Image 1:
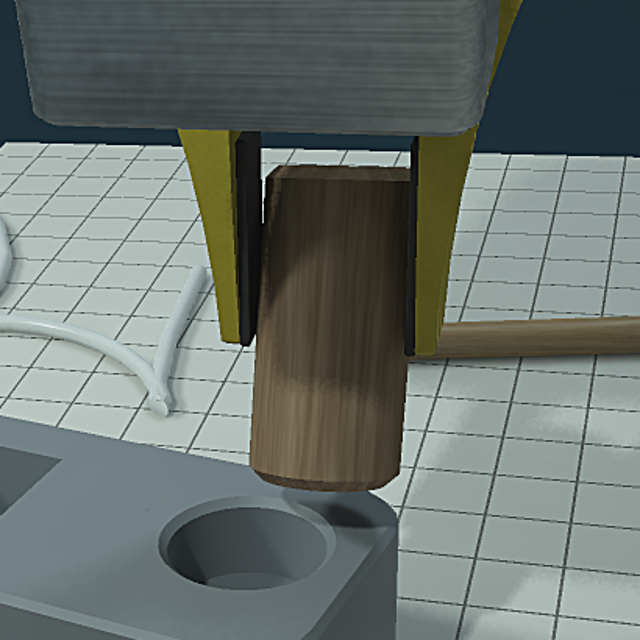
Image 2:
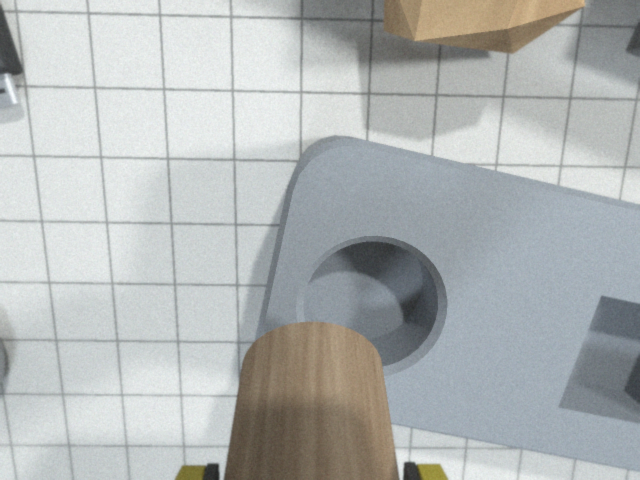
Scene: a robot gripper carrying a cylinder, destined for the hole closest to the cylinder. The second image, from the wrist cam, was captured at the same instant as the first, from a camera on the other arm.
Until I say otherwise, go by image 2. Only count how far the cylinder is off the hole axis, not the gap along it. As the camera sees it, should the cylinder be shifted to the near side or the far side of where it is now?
the near side
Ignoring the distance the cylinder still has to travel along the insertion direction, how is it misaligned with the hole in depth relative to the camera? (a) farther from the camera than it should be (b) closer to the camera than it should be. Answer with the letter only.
a
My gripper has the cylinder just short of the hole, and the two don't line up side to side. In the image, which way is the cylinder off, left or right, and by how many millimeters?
Left, 12.0 mm
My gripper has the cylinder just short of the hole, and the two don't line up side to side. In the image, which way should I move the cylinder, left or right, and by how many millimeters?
Right, 12.0 mm
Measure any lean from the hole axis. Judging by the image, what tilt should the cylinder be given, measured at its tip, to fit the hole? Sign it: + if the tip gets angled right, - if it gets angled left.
-3°
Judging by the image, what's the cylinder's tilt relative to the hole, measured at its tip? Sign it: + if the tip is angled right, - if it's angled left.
3°
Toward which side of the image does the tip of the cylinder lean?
Right
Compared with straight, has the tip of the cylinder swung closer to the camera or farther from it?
closer
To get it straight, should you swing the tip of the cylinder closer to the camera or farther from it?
farther
